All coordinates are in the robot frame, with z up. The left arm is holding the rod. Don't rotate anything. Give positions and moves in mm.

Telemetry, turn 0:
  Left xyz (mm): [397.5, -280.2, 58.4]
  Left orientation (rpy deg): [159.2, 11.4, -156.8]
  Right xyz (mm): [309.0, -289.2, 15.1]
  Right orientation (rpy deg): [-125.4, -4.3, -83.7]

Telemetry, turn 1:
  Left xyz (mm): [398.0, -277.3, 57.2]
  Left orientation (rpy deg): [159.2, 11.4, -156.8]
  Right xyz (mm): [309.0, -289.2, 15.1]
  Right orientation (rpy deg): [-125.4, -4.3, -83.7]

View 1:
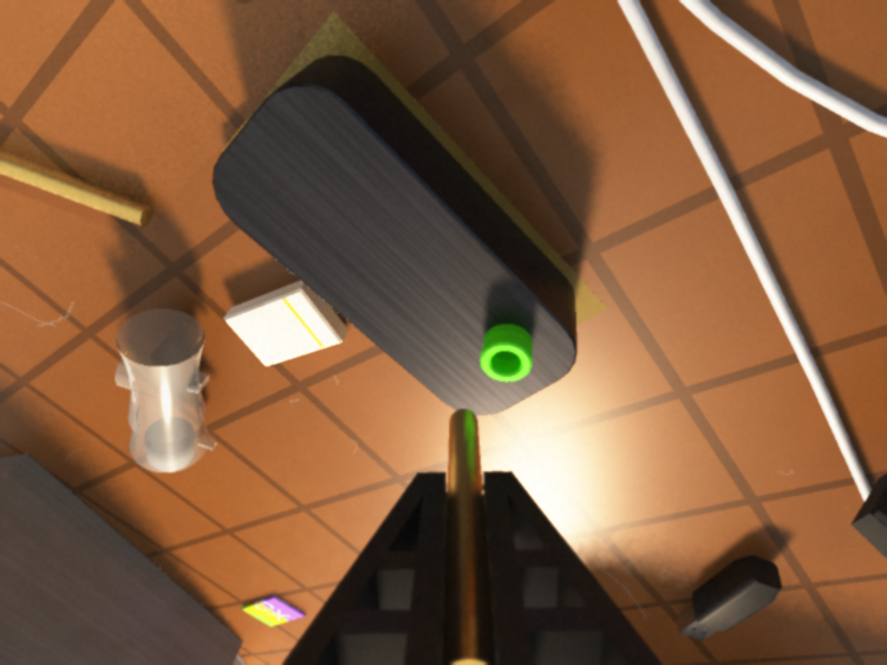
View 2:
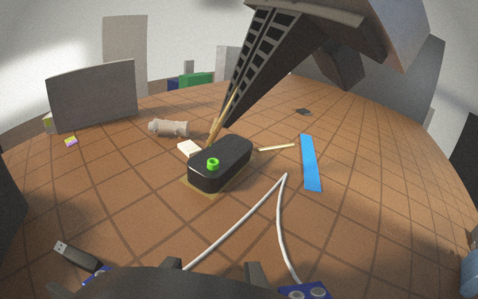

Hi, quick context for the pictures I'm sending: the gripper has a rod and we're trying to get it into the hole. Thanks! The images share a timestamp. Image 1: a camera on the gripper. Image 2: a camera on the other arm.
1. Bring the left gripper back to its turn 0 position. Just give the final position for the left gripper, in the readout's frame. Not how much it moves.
[397.5, -280.2, 58.4]

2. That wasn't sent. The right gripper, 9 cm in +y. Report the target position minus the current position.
[0.0, 90.0, 0.0]
